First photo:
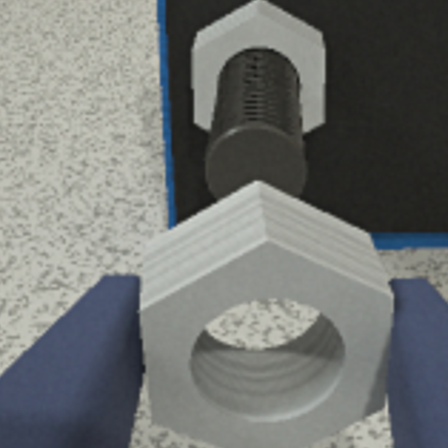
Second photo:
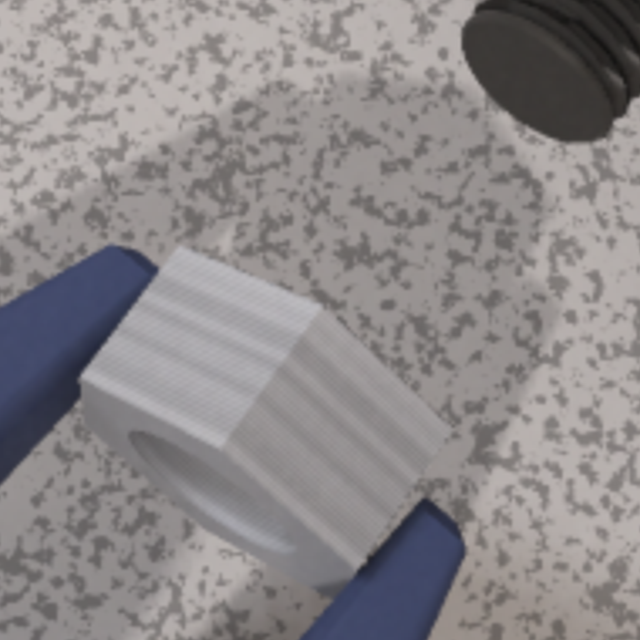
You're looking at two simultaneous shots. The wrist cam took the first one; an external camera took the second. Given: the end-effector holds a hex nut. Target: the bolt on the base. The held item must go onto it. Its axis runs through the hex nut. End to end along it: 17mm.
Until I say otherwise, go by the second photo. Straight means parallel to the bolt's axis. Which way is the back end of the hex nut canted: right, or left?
It's canted right.

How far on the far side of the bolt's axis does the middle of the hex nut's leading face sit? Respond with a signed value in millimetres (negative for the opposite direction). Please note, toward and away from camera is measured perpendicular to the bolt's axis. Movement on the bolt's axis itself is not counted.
+1.0

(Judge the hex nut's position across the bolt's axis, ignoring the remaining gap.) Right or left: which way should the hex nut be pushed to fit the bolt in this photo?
It should be pushed to the left.

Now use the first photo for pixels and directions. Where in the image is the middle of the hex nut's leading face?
[258, 293]

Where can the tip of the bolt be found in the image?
[255, 172]

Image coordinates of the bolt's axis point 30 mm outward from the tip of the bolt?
[252, 254]

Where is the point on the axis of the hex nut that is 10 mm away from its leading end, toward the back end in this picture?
[264, 333]

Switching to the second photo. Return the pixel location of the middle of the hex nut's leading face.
[306, 360]

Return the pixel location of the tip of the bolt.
[530, 83]

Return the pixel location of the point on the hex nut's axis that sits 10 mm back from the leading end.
[251, 437]

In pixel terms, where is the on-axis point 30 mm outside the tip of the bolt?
[358, 284]

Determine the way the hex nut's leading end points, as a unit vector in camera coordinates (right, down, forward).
[0.58, -0.76, 0.28]

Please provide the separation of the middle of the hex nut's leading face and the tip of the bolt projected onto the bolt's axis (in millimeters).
39.5

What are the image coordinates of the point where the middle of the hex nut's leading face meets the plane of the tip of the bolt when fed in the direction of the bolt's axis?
[535, 92]

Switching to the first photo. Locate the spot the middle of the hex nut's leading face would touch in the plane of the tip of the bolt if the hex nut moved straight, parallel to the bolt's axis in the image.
[260, 178]

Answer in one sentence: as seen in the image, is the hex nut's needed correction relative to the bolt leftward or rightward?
Its needed correction is leftward.
